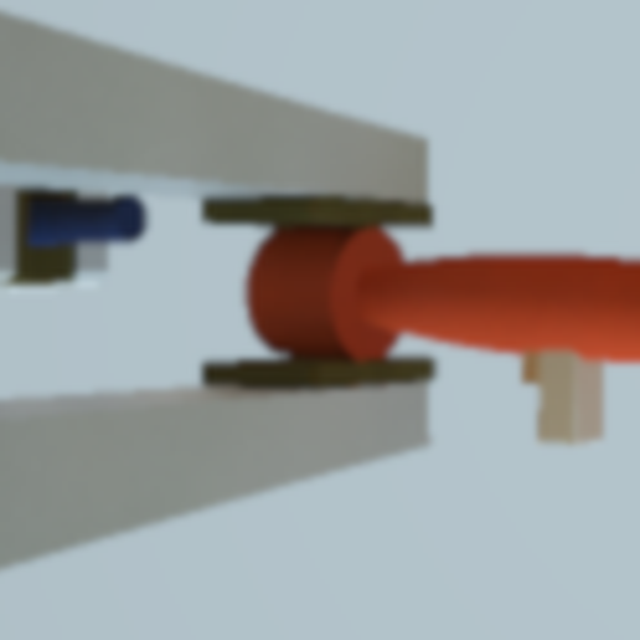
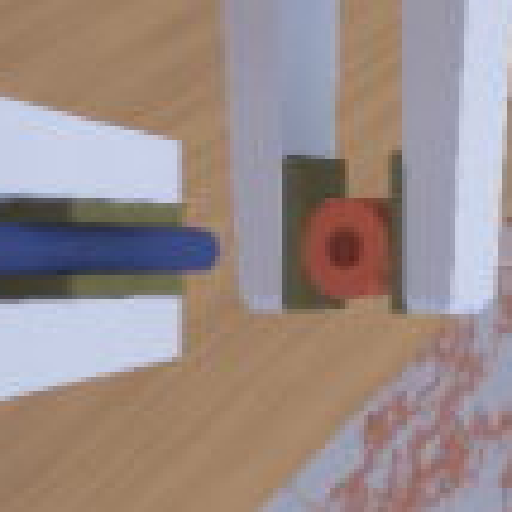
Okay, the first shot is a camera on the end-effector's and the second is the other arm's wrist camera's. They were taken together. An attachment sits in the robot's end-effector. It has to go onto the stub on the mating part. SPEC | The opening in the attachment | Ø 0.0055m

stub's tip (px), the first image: [132, 218]
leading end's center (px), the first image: [285, 289]
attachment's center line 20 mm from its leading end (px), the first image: [445, 299]
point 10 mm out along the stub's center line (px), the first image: [198, 215]
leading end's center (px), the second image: [344, 248]
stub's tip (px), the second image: [201, 250]
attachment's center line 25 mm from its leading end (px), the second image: [429, 245]
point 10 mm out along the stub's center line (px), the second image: [243, 250]
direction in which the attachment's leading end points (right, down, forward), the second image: [-0.38, 0.02, -0.93]
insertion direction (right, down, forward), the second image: [-0.33, 0.00, -0.94]
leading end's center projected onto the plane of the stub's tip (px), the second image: [257, 247]
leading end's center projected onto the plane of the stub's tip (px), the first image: [129, 290]
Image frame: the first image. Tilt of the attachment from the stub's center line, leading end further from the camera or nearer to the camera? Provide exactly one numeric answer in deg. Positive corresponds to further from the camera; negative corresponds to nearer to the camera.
+1.1
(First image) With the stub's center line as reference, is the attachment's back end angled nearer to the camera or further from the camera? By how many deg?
1.1 deg nearer
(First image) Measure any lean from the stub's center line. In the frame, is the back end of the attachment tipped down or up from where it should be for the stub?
down
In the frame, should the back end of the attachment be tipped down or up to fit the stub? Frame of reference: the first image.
up
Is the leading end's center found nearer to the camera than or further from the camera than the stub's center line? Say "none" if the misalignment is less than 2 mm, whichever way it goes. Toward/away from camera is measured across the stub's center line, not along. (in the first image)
none
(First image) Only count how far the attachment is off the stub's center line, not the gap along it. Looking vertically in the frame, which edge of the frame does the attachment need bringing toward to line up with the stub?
The top edge
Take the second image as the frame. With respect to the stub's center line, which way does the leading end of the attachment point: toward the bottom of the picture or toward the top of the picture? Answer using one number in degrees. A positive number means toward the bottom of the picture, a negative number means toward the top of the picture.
+1.1
